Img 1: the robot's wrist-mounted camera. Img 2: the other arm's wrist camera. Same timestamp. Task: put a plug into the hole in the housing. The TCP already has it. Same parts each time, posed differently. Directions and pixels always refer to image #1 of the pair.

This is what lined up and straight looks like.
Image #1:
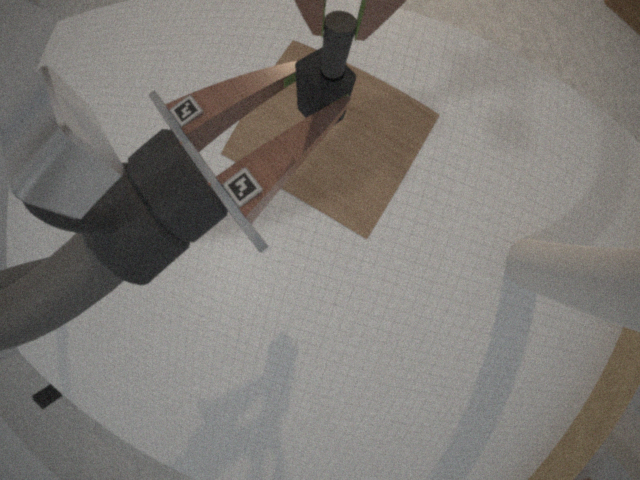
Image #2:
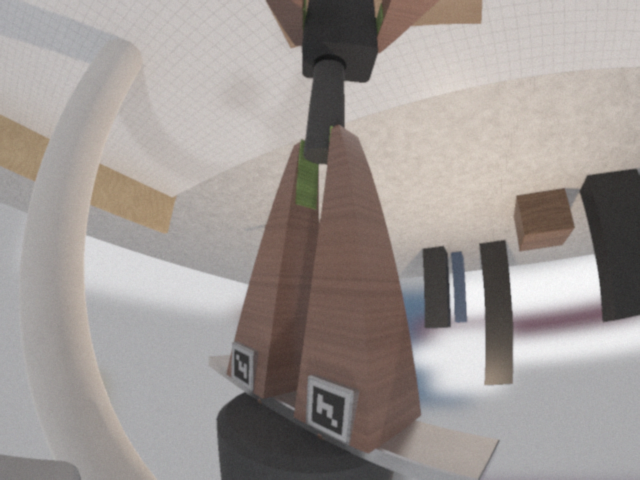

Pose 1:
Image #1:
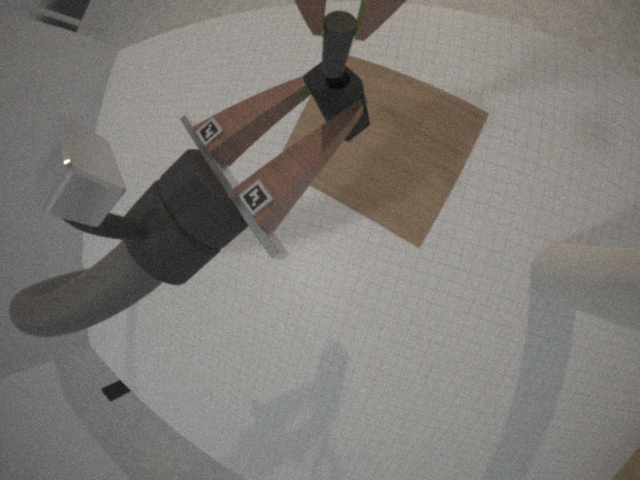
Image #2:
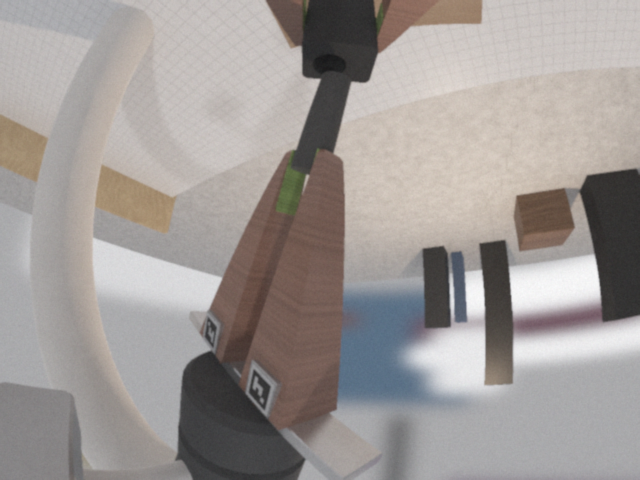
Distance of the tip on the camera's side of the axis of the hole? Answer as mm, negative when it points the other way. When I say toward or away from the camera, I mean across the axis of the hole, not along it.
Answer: -3.6
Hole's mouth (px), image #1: (337, 79)
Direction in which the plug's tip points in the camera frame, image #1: [-0.05, -0.01, 1.00]

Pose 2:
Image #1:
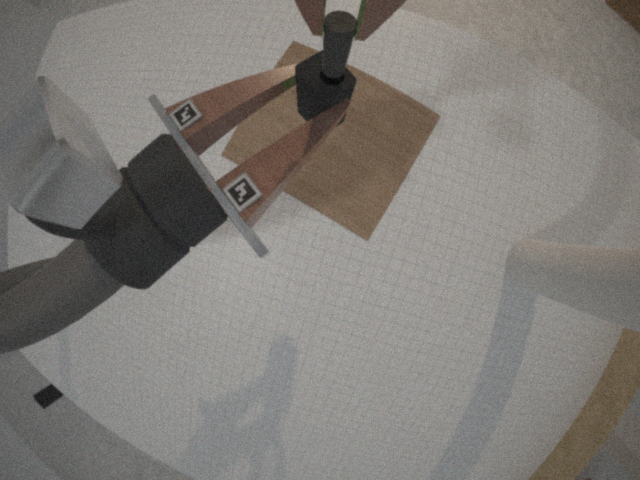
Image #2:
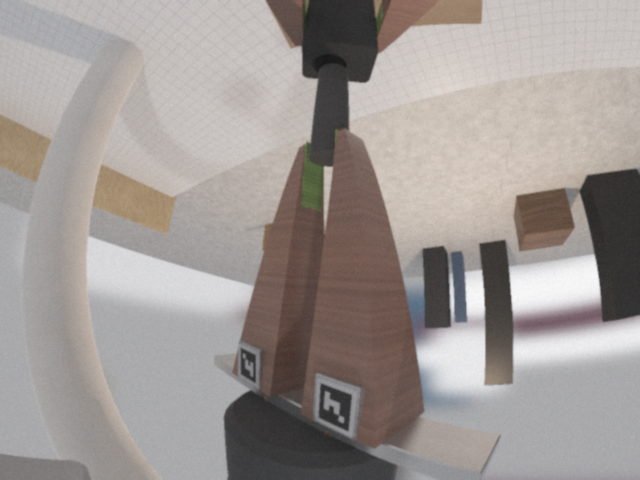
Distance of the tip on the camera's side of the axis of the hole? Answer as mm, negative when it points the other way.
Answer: -3.3
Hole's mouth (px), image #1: (332, 75)
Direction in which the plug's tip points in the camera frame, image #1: [-0.04, -0.02, 1.00]

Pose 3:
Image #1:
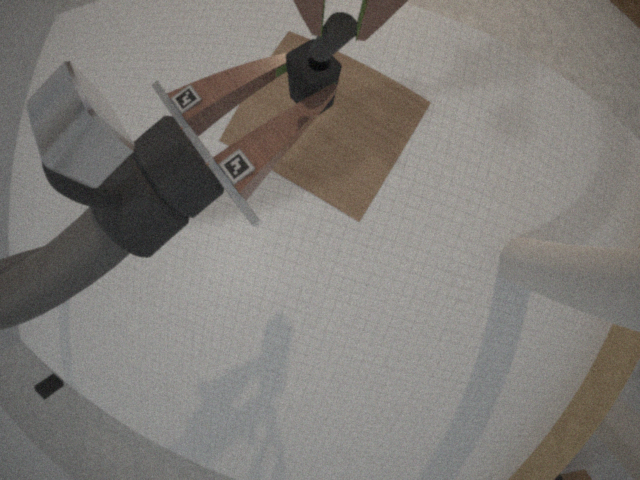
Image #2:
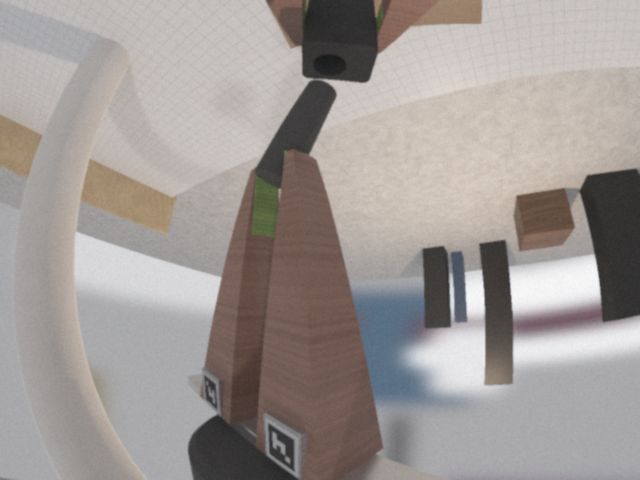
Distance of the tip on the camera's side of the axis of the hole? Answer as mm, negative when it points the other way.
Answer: 3.5
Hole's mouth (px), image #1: (319, 62)
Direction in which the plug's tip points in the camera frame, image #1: [-0.24, -0.32, 0.92]

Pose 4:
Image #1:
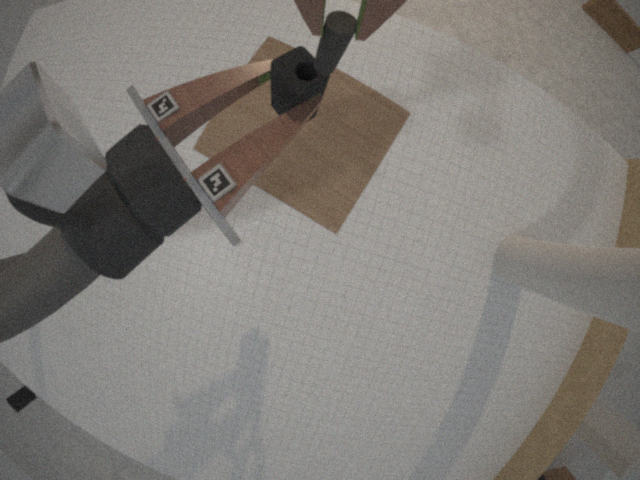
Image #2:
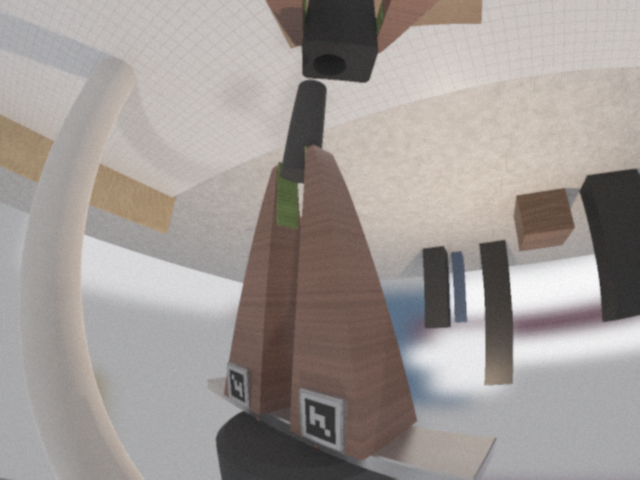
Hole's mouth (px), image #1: (306, 71)
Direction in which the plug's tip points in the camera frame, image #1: [-0.18, -0.07, 0.98]
